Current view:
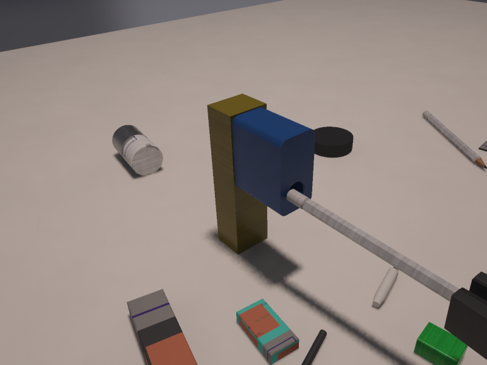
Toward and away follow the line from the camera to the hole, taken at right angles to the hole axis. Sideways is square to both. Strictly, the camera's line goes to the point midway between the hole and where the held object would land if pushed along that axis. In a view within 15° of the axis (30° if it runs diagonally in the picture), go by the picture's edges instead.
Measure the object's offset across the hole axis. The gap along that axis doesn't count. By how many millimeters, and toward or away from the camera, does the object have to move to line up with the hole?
5.8 mm away from the camera.
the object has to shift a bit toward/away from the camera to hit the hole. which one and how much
away, 5.8 mm
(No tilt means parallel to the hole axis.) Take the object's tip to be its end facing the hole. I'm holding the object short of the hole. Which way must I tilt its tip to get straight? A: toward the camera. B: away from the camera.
B
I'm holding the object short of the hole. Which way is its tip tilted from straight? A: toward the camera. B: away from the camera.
A
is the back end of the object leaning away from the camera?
yes
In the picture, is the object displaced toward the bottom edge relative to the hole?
Yes
